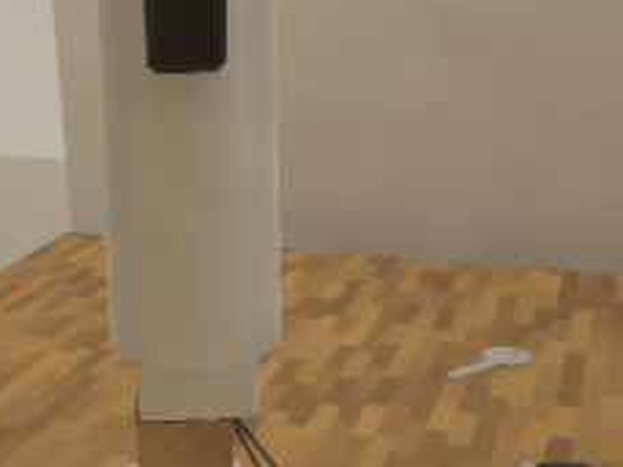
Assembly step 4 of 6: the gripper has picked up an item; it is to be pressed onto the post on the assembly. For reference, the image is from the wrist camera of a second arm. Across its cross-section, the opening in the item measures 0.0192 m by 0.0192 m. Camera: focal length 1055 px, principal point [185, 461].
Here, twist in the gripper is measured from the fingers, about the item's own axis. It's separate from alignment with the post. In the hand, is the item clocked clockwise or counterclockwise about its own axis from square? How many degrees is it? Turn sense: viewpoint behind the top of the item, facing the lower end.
0 degrees

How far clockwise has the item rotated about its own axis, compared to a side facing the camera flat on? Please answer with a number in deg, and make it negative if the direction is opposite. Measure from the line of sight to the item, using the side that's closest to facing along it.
-2

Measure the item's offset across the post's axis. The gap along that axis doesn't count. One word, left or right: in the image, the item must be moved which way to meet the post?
left

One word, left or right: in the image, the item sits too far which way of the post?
right
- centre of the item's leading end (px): [197, 395]
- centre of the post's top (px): [182, 401]
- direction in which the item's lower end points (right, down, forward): [0.03, 0.89, 0.46]
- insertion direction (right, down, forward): [0.03, 0.89, 0.46]
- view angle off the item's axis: 66 degrees
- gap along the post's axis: 1 mm
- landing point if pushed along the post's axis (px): [197, 401]
